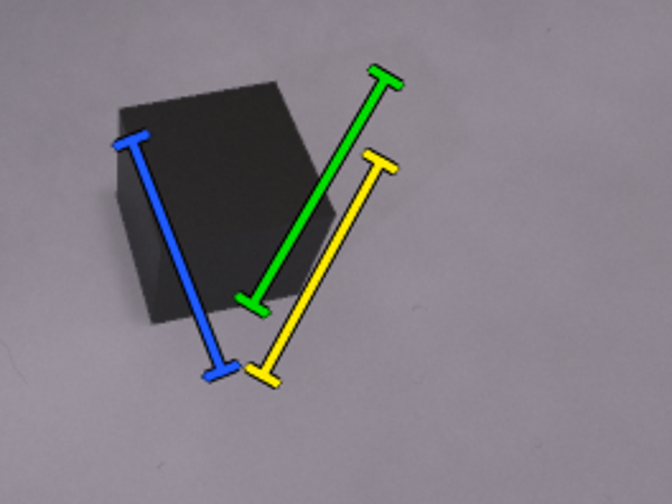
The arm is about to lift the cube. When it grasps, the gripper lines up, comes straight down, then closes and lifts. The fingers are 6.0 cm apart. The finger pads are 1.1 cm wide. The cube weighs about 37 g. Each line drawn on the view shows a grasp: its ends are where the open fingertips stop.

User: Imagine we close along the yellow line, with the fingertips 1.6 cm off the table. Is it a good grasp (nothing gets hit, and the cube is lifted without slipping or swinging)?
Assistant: No.
